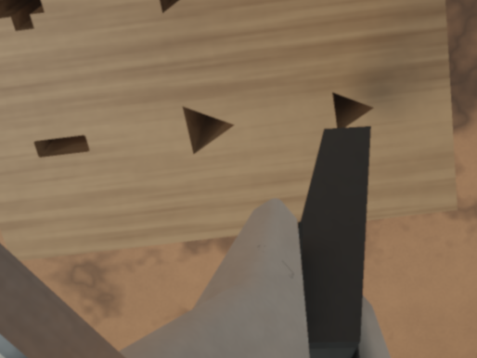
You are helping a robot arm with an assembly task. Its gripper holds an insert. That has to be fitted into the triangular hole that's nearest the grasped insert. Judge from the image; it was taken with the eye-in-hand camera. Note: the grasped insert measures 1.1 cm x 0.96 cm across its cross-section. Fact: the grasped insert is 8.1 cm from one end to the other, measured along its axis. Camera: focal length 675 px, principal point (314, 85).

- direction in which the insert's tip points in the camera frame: [0.10, -0.26, 0.96]
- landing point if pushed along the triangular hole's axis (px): (345, 116)
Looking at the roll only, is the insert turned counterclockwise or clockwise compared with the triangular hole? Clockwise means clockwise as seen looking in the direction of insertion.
counterclockwise
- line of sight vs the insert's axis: 20°
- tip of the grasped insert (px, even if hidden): (348, 139)
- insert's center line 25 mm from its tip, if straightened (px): (355, 197)
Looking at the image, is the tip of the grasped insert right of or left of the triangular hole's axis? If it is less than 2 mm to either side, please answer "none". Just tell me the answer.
none
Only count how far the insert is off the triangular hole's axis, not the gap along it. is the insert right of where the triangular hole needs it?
no
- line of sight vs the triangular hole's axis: 26°
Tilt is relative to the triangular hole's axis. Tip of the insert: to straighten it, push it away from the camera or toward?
Toward
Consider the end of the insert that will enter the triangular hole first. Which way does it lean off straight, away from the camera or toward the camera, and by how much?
Away from the camera, 9°
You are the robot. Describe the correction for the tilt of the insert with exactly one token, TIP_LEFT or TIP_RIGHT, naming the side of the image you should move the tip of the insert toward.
TIP_LEFT
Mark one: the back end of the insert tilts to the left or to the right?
left
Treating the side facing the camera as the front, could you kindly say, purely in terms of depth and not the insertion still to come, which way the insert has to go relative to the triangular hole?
Toward the front
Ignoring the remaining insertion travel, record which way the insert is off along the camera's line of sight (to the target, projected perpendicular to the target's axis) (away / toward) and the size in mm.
Away, 1.3 mm
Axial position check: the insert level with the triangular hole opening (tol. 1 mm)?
no
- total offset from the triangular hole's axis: 1.5 mm
